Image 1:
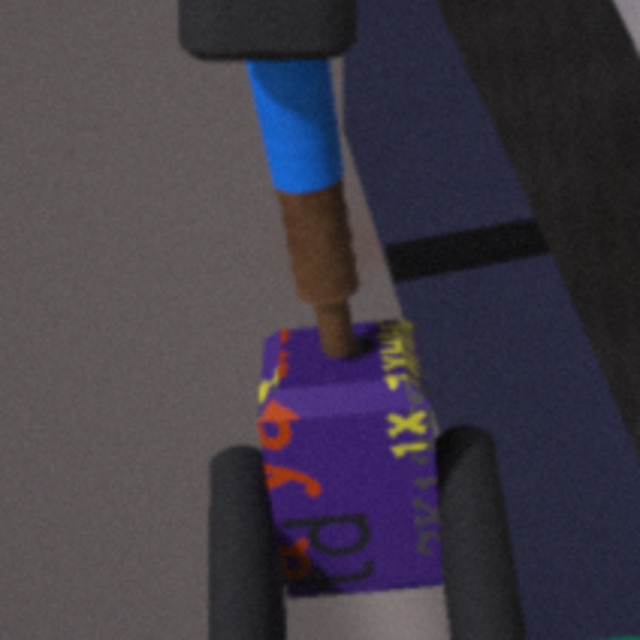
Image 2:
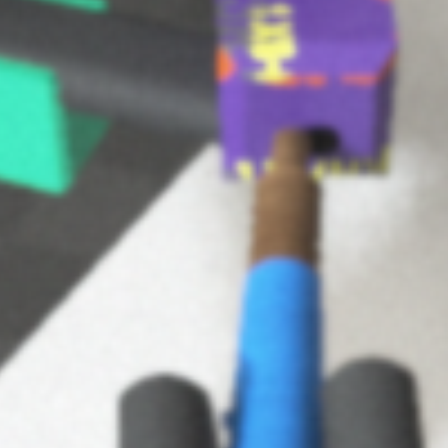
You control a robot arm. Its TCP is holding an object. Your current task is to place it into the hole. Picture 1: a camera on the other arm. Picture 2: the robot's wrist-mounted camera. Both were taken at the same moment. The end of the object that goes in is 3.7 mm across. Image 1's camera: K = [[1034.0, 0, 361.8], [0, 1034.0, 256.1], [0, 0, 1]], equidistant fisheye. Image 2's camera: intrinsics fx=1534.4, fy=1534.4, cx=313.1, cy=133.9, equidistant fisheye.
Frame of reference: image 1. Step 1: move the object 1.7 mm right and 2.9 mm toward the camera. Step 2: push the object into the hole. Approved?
No. That move goes the wrong way. Tilt the object's rear end 3° right and 5° away from the camera, pivoting on its leading end. Move the object 1.7 mm right and 2.9 mm away from the camera. Then guide it straight in.
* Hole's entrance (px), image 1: x=355, y=345
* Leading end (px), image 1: x=339, y=347
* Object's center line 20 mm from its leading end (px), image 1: x=309, y=179
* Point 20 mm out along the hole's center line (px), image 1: x=337, y=175
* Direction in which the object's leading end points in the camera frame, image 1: [0.13, 0.85, 0.50]
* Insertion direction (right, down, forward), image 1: [0.08, 0.90, 0.43]
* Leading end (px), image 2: x=291, y=140
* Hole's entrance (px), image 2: x=320, y=140
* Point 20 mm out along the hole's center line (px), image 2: x=334, y=290
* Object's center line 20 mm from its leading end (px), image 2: x=283, y=285
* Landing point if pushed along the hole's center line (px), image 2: x=290, y=129
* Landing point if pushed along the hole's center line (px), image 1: x=340, y=361
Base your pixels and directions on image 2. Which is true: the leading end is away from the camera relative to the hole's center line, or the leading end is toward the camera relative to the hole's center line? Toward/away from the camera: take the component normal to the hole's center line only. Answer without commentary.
Toward
